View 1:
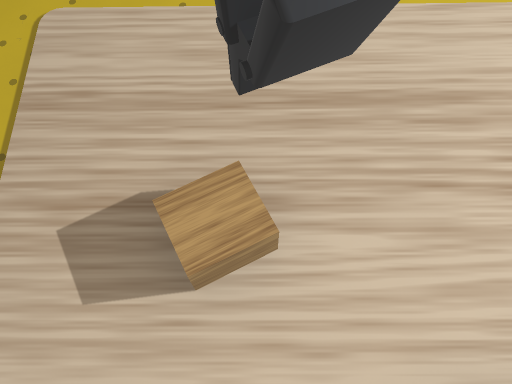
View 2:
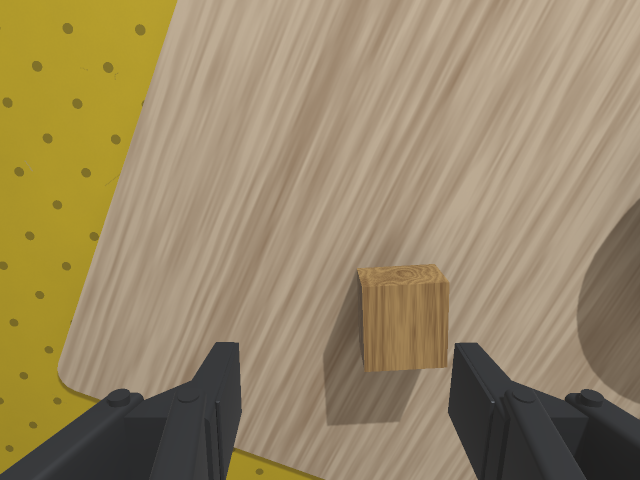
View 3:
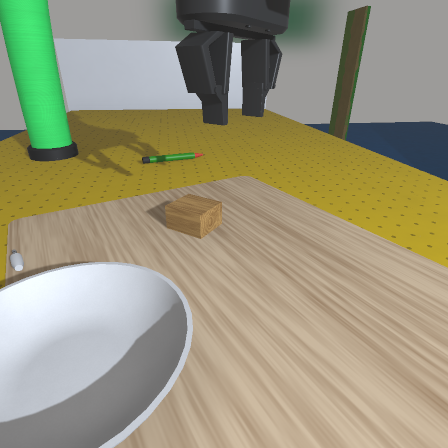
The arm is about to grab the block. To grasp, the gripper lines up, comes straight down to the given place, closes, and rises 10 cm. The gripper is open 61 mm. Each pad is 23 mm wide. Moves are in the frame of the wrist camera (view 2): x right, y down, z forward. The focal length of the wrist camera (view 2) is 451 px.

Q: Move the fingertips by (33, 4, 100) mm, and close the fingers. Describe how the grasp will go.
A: It's held firmly, and lifts cleanly.

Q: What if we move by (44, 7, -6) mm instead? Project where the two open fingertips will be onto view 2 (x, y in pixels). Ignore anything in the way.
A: (398, 409) and (618, 409)

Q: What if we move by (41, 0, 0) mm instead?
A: (382, 378) and (591, 378)
